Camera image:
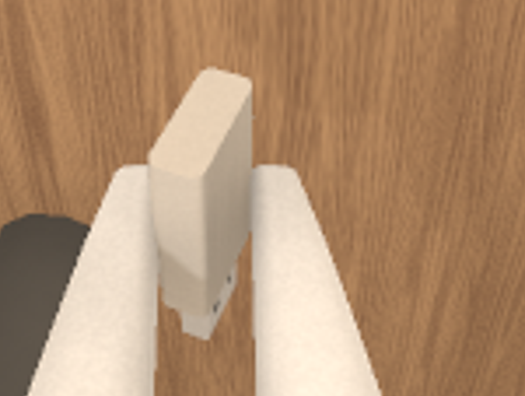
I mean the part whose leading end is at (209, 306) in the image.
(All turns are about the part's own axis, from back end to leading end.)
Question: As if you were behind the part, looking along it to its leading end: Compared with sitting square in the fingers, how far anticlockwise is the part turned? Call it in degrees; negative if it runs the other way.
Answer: -23
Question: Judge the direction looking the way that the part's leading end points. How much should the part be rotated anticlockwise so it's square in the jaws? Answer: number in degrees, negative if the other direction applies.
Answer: 23
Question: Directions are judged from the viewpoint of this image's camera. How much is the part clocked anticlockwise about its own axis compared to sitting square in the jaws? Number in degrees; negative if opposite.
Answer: -23
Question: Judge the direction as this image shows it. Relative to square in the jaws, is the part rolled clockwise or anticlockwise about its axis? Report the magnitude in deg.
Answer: clockwise, 23 deg
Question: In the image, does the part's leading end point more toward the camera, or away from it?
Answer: away
